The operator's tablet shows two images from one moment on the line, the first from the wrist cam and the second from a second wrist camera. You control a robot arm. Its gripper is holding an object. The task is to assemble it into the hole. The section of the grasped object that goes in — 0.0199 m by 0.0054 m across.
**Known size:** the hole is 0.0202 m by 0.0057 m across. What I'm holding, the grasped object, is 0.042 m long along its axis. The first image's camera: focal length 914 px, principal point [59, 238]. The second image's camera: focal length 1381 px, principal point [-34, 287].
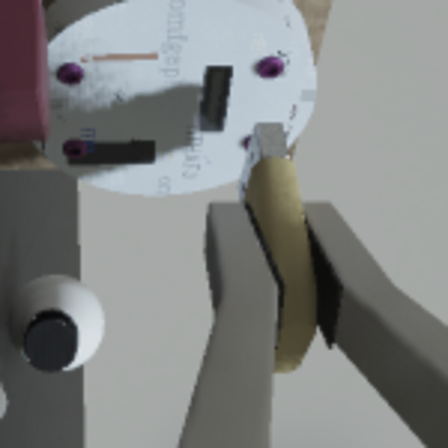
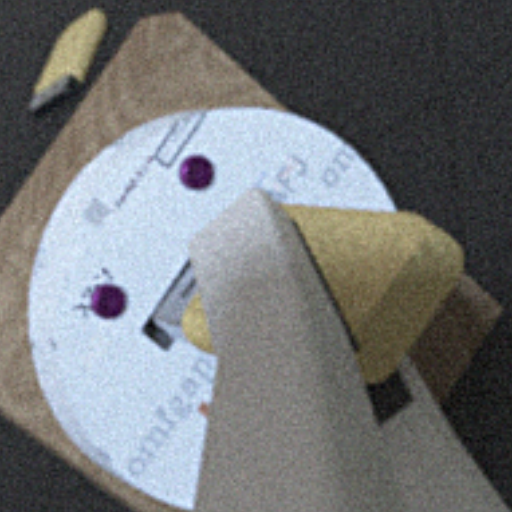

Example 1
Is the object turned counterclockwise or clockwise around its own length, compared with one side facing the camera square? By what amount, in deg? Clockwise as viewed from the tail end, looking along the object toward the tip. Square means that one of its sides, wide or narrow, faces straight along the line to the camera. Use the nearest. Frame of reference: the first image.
clockwise, 15°
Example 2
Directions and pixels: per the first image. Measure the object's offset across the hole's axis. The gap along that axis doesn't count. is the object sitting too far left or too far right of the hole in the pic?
too far right
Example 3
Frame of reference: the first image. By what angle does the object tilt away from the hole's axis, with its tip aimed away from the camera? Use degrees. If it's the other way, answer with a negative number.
0
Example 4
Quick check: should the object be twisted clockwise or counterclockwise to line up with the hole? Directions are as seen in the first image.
counterclockwise
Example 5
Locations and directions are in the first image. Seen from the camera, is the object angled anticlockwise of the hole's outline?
No
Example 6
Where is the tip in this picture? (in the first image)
[259, 156]
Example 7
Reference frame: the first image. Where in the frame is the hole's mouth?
[214, 100]
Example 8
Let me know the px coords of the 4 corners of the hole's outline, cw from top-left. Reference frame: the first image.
[204, 65], [234, 64], [223, 132], [197, 133]
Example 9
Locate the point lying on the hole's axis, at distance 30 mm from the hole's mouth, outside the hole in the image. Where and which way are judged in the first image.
[229, 220]
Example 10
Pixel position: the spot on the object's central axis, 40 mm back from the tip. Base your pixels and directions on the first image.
[286, 340]
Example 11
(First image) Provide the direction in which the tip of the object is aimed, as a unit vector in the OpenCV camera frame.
[0.01, -0.83, 0.56]
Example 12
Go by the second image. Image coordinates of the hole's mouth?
[191, 285]
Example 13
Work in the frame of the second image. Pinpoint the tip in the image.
[207, 271]
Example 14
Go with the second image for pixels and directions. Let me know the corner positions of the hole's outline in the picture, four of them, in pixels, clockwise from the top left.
[216, 218], [242, 241], [166, 353], [139, 331]
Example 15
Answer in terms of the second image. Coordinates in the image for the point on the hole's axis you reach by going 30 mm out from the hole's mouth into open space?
[308, 309]
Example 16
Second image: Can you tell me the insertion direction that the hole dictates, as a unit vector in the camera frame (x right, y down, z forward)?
[-0.34, -0.10, 0.94]
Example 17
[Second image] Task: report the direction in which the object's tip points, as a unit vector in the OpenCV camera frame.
[-0.34, -0.10, 0.94]
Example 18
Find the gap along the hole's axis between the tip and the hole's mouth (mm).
15.5 mm
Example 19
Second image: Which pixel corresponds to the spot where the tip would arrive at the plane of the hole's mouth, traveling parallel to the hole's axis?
[153, 261]
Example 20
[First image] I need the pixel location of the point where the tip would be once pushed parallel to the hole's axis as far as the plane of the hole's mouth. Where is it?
[250, 96]
